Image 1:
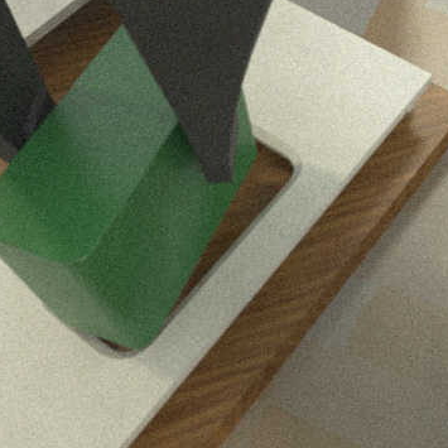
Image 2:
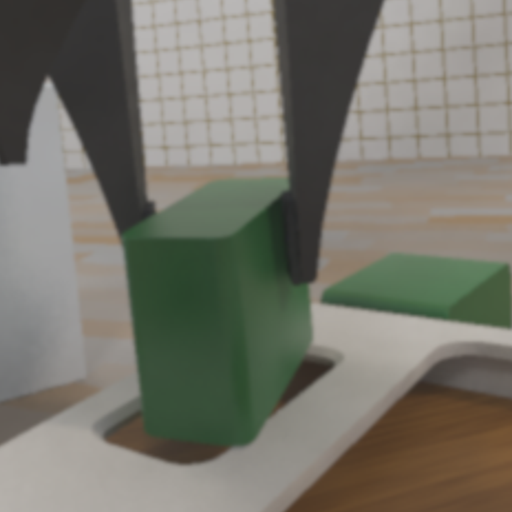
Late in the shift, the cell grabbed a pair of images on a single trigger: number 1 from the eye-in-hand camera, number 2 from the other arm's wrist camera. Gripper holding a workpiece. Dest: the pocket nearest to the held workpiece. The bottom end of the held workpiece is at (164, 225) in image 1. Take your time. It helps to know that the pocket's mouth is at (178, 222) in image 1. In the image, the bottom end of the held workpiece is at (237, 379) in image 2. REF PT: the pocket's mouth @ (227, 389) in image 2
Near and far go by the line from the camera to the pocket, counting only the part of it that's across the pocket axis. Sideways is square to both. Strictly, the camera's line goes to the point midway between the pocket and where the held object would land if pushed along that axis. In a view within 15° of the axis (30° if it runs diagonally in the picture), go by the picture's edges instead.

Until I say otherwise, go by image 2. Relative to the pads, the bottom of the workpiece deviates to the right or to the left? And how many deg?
right, 0.9 degrees

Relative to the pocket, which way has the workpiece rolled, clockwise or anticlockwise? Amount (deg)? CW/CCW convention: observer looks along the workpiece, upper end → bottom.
anticlockwise, 14.8 degrees

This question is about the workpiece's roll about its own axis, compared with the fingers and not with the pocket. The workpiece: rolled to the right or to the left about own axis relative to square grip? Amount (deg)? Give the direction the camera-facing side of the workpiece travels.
left, 19.6 degrees

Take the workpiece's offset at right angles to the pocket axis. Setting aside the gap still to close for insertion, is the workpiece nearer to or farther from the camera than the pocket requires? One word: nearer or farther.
farther

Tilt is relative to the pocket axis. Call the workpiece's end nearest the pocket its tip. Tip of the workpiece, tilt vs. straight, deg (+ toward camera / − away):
-1.6°

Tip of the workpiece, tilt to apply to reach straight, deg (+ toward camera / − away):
1.6°
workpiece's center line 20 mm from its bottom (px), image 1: (140, 174)
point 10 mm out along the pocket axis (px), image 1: (166, 200)
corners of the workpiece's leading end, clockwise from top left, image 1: (180, 121), (262, 147), (146, 354), (49, 318)
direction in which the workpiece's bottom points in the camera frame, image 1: [-0.02, 0.57, 0.82]
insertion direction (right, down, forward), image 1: [0.00, 0.54, 0.84]
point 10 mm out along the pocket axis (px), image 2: (223, 342)
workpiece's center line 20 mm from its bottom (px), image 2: (228, 286)
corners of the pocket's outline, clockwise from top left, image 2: (90, 431), (248, 336), (343, 353), (196, 465)
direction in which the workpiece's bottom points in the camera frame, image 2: [0.11, 0.99, 0.12]
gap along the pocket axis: 1 mm
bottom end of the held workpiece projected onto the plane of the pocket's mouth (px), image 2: (238, 385)
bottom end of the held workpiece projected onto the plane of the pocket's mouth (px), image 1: (166, 228)
